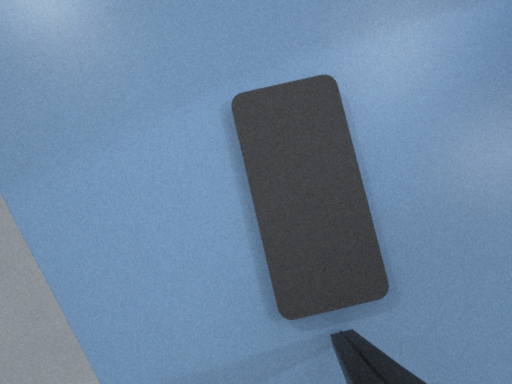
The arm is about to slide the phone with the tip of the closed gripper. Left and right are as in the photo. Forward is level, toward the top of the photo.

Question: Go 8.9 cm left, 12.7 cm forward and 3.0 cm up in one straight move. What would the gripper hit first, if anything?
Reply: The phone
